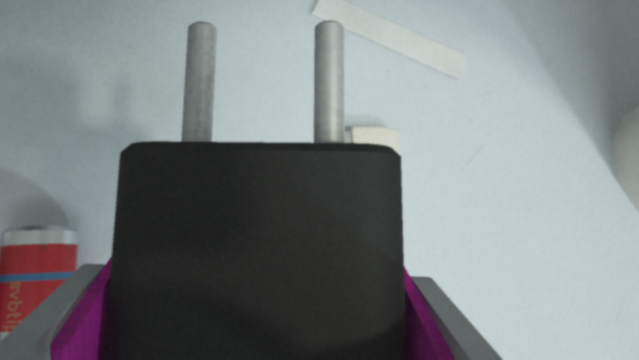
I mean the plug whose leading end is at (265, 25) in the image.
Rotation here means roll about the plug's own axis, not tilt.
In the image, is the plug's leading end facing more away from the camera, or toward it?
away
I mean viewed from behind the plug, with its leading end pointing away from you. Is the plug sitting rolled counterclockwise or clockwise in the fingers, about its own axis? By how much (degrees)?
counterclockwise, 6°
